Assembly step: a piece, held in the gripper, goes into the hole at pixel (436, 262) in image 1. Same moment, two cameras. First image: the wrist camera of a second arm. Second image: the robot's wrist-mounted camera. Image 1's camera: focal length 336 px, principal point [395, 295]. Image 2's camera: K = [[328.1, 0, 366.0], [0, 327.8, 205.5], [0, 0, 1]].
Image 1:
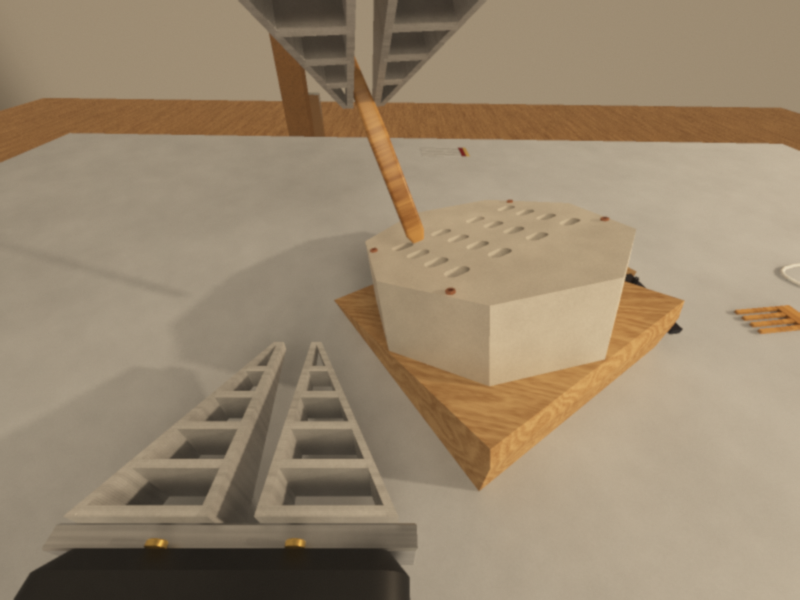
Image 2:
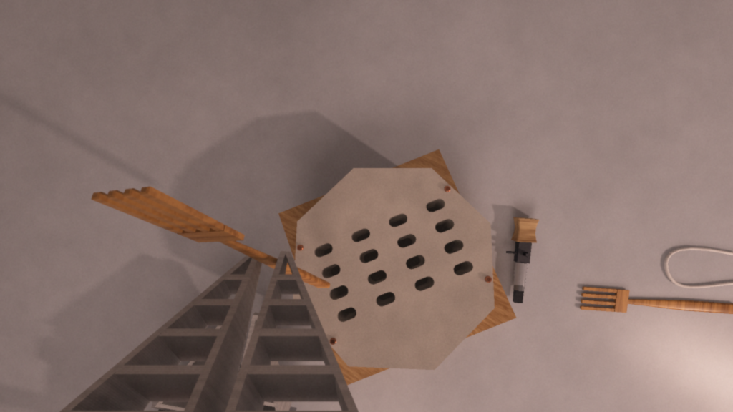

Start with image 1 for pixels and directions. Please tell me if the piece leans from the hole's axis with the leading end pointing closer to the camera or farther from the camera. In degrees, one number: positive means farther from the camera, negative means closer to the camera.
-11
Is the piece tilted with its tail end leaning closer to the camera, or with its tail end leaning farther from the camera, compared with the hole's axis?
farther
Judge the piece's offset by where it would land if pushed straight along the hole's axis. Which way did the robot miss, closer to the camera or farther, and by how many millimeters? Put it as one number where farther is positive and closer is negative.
+2.9 mm
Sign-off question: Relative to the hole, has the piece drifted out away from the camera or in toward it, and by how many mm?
Out away from the camera, 2.9 mm
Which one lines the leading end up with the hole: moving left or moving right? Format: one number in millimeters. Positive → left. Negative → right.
-7.3
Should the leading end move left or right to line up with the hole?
right
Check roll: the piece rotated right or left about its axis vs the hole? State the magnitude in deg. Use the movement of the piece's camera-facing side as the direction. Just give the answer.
22 degrees left
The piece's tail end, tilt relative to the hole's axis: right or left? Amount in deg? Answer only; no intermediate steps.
15 degrees left
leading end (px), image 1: [418, 241]
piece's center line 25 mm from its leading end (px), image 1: [397, 187]
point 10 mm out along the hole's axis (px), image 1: [434, 241]
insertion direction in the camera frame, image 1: [0.13, 0.86, 0.50]
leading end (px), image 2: [325, 286]
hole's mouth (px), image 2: [338, 292]
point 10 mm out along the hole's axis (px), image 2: [336, 294]
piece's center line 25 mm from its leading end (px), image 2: [307, 277]
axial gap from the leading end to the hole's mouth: 9.9 mm
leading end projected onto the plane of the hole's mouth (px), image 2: [328, 285]
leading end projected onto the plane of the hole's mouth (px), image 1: [420, 261]
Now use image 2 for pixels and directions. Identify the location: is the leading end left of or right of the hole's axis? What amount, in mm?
6.4 mm left
